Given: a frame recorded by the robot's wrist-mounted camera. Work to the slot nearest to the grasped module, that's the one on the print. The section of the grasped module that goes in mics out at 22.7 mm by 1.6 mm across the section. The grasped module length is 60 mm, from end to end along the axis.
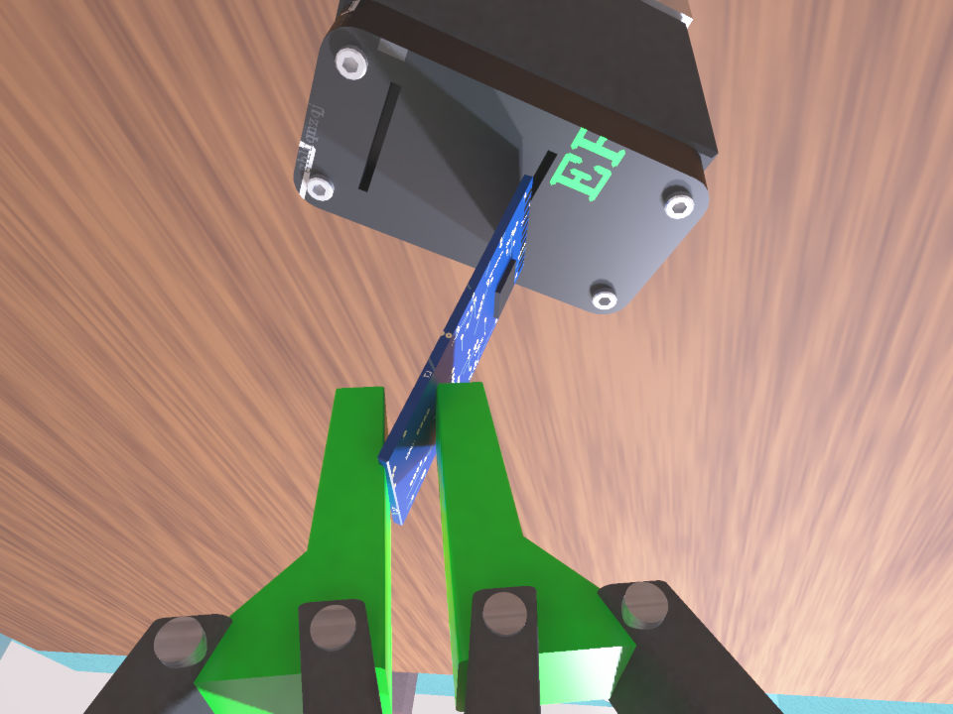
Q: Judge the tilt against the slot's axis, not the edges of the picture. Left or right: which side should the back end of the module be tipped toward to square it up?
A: Right
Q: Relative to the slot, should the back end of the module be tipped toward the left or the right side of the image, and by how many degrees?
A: Toward the right side, 14 degrees
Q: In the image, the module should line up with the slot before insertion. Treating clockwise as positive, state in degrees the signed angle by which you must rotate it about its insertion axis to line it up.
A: +20°
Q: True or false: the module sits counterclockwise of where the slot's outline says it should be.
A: True.
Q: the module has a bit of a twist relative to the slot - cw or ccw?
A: ccw
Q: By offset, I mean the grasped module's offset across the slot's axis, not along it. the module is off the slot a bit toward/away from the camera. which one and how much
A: away, 4 mm
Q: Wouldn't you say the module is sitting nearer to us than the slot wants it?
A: No
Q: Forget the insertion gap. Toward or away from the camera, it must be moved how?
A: Toward the camera
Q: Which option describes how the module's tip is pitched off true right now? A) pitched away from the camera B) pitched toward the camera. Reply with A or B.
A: B
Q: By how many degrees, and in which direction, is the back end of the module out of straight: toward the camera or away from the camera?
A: 6°, away from the camera
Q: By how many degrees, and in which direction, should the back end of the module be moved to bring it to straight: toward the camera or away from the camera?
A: 6°, toward the camera
